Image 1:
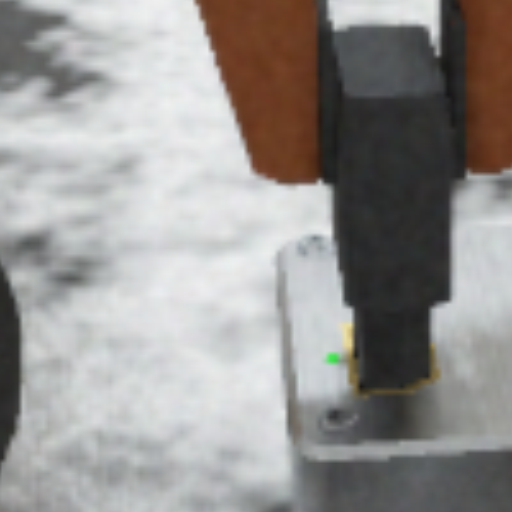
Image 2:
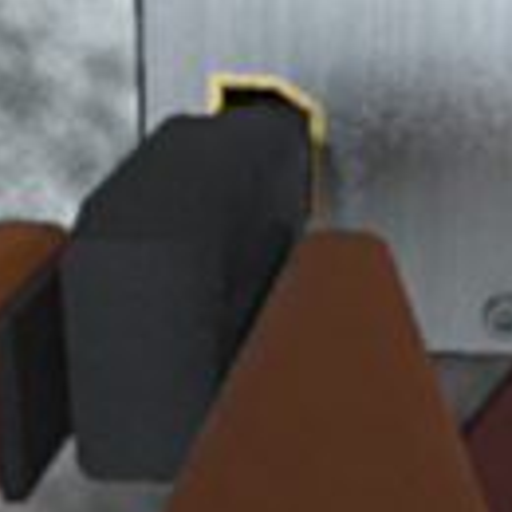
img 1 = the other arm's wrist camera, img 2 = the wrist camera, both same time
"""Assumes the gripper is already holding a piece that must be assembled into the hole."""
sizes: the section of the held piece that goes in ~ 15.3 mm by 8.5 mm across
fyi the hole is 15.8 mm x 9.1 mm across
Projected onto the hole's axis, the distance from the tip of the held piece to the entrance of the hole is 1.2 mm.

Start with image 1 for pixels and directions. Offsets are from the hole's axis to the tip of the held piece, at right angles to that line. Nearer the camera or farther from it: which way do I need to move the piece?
Farther from it.
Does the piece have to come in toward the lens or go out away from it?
out
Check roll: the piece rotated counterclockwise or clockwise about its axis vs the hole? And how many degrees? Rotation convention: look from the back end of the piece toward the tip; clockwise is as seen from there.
1° counterclockwise
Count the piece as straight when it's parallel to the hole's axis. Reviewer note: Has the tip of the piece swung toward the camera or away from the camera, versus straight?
The tip has swung 3° away from the camera.
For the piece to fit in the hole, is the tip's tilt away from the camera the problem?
Yes
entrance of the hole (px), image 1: (391,356)
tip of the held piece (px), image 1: (392,354)
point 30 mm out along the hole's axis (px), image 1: (385,133)
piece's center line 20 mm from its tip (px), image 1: (390,212)
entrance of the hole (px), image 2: (266,162)
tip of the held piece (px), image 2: (264,181)
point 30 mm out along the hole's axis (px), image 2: (185,265)
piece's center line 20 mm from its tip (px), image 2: (216,258)
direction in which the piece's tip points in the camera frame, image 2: [-0.02, -0.28, 0.96]
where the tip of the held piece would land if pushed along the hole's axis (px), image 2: (266,177)
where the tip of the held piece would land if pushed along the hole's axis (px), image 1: (392,362)
